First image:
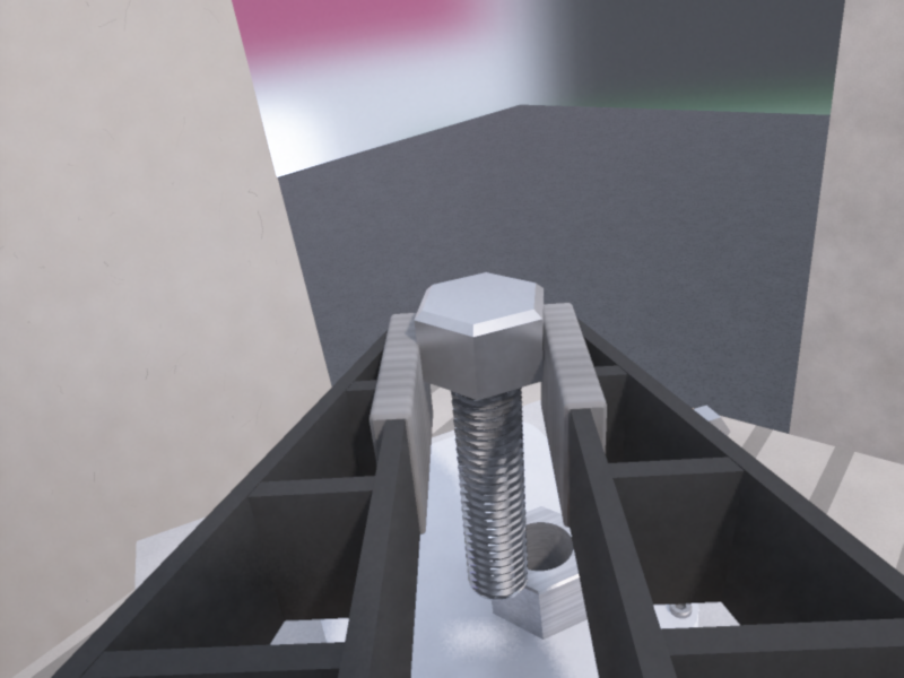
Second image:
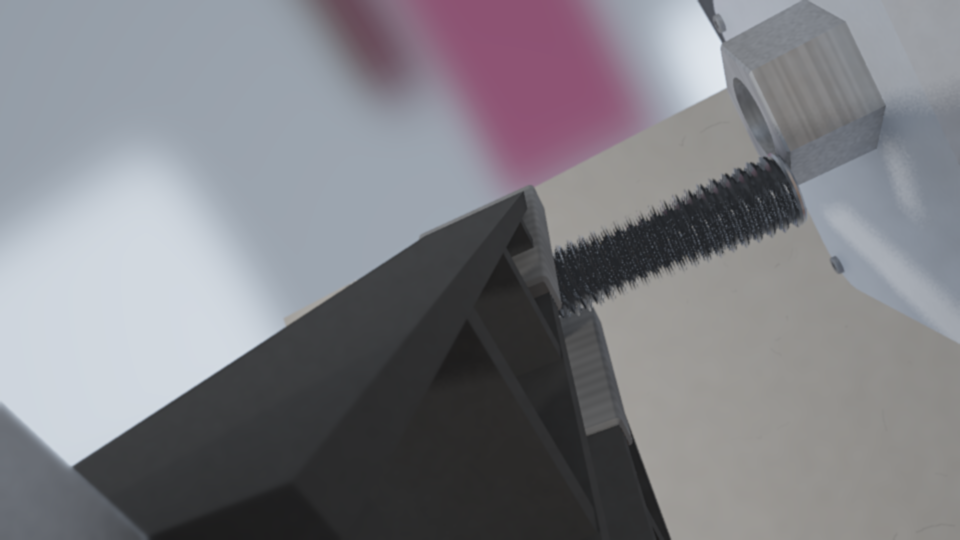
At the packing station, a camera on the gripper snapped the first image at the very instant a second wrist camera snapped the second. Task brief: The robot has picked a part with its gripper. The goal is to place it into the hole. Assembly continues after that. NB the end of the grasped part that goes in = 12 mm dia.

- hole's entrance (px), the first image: [540, 545]
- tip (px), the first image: [497, 577]
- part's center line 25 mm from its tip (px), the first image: [491, 477]
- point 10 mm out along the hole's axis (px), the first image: [536, 508]
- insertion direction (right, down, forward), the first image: [0.13, 0.87, 0.47]
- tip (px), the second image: [789, 187]
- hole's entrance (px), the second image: [753, 118]
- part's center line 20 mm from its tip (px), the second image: [659, 241]
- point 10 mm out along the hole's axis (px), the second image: [691, 149]
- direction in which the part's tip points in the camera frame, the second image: [0.89, -0.39, -0.23]
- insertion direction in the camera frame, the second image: [0.87, -0.43, -0.25]
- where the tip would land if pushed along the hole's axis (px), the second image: [792, 186]
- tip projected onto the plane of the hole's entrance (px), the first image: [498, 579]
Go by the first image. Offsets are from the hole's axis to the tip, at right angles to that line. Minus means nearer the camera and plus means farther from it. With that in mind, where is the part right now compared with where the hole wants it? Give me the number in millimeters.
-7.8 mm
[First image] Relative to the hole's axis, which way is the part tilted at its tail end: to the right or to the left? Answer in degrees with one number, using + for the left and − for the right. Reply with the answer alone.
-3
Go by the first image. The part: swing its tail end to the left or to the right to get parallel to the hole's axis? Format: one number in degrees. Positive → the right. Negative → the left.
-3
